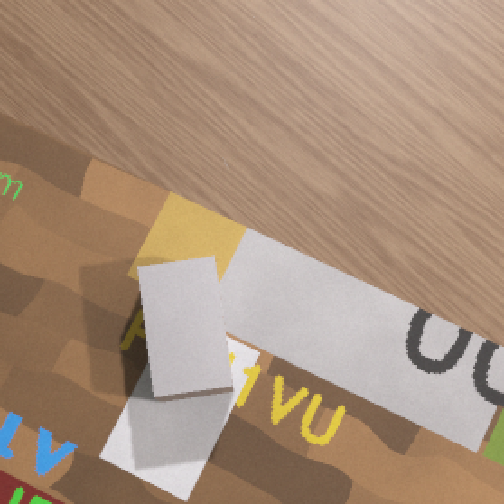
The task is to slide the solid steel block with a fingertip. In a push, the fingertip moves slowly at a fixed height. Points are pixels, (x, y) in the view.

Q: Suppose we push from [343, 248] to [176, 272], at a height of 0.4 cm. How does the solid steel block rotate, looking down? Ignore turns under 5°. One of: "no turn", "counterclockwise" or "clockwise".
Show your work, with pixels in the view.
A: In the view, it goes mostly left.
The center of mass is at [186, 330].
The push's line passes above the center of mass.
Pushing left, above the center of mass, turns it counterclockwise.
Answer: counterclockwise
